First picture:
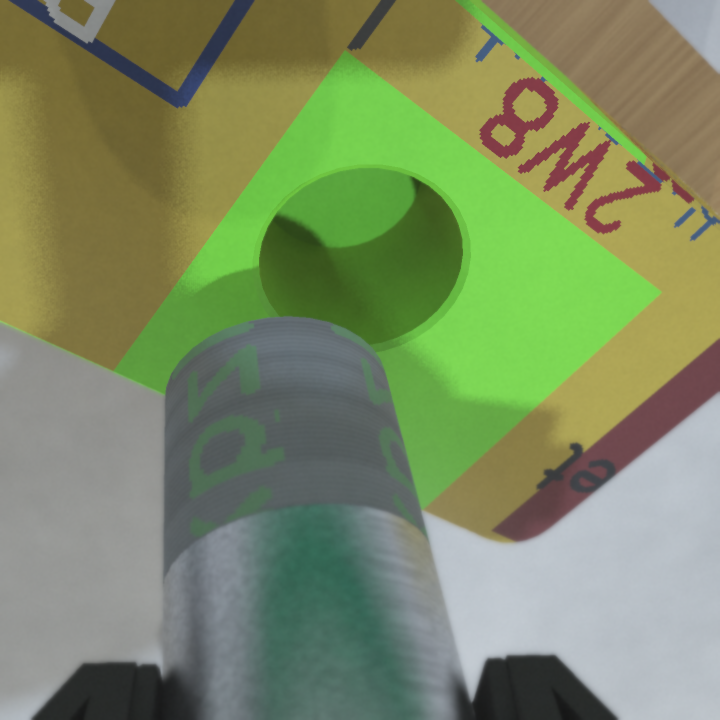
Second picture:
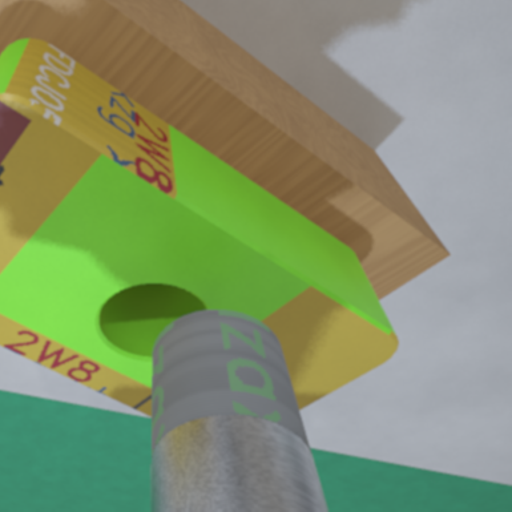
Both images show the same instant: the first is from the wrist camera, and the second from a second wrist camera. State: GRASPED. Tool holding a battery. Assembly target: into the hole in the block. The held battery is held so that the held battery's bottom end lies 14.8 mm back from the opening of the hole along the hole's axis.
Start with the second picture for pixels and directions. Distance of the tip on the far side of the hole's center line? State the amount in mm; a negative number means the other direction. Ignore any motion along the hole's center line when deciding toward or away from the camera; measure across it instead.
-6.5
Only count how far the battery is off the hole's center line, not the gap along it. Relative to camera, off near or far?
Near
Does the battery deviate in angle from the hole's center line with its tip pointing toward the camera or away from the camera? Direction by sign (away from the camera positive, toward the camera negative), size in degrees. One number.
7
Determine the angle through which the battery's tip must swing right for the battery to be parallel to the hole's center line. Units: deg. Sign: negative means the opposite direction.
-1
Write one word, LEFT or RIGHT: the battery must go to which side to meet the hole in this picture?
LEFT
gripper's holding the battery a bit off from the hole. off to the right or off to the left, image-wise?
to the right
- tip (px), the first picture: [278, 396]
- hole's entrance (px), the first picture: [363, 267]
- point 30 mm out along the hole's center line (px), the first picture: [403, 426]
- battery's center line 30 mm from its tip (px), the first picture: [308, 637]
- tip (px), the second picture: [215, 357]
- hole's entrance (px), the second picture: [153, 325]
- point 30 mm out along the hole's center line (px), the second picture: [158, 447]
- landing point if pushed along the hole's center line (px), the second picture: [207, 303]
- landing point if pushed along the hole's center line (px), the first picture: [272, 324]
